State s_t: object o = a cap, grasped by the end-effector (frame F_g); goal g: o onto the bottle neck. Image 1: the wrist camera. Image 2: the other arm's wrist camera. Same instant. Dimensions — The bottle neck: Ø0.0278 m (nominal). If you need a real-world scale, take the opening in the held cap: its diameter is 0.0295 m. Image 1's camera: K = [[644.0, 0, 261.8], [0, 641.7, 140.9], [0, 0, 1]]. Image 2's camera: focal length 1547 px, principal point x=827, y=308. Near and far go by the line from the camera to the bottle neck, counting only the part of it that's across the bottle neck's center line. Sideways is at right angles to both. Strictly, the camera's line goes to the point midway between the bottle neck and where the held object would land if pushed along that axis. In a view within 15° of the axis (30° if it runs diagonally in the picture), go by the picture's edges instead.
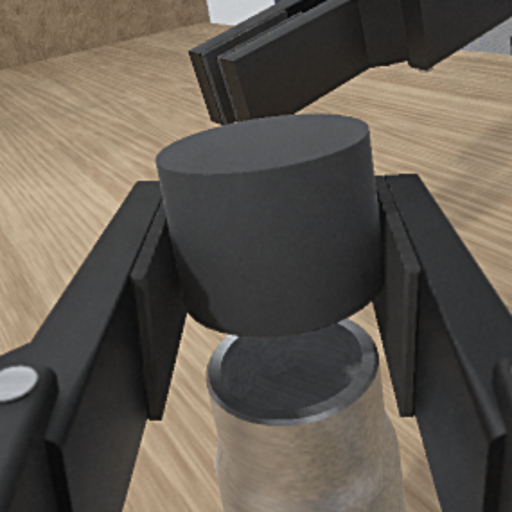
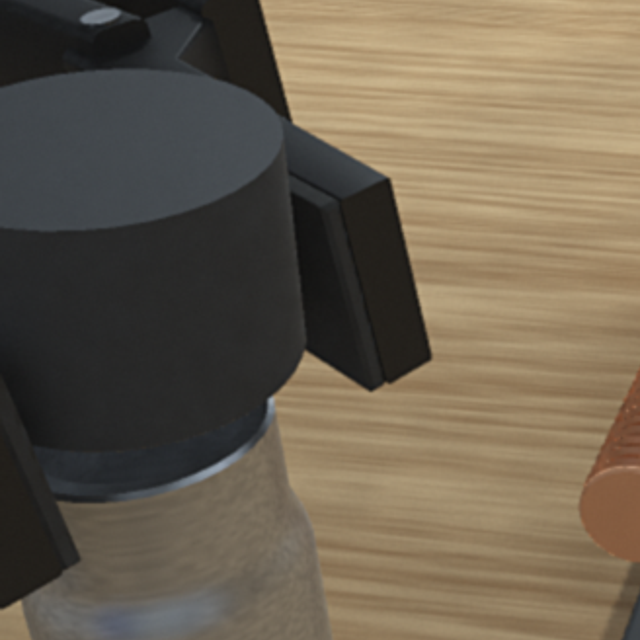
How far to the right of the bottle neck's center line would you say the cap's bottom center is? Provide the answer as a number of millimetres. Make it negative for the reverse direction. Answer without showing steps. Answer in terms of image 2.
1.5
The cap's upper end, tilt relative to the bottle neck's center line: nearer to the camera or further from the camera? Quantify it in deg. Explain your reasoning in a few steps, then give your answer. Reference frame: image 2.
Bottom at x=138, y=354
20 mm back along its center line: x=106, y=181
If it were straight, that would be at x=97, y=175
The difference has a component of 6.9 px nearer to the camera
At about 4.14 px/mm, that's 6.9 / 4.14 = 1.7 mm
Its upper end leans asin(1.7 / 20) = 5° that way, so its bottom points further from the camera
Final answer: nearer, 5 deg
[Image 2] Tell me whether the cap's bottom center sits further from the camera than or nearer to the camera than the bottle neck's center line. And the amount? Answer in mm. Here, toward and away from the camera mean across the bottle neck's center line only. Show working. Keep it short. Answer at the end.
Image 2: bottom at x=138, y=354, bottle neck at x=138, y=421
Image 1: bottom at x=283, y=283, bottle neck at x=290, y=358
Let g be the gap along the axis, d the offset away from image 2's camera, and s the offset to the right in image 2
s ≈ 1.5 mm
In image 2 it looks 6.7 mm out along the axis: 0.86 g + 0.52 d = 6.7
In image 1 it looks 11.5 mm out along the axis: 0.79 g - 0.55 d + 0.27 s = 11.5
Solving: g = 10.7 mm, d = -4.8 mm
Final answer: nearer, 4.8 mm
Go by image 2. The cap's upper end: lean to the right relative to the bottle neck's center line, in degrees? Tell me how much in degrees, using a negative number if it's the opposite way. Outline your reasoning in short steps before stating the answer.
Bottom at x=138, y=354
20 mm back along its center line: x=106, y=181
If it were straight, that would be at x=97, y=175
The difference has a component of 7.9 px to the right
At about 11.47 px/mm, that's 7.9 / 11.47 = 0.7 mm
Its upper end leans asin(0.7 / 20) = 2° that way, so its bottom points to the left
Final answer: 2
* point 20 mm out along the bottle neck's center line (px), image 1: x=272, y=248
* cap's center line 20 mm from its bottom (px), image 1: x=265, y=165
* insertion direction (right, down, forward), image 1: [0.15, 0.93, 0.32]
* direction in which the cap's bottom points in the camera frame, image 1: [0.15, 0.96, 0.24]
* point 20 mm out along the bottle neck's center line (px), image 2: x=99, y=256
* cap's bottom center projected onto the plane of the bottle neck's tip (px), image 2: x=158, y=441
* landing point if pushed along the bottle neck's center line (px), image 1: x=292, y=338
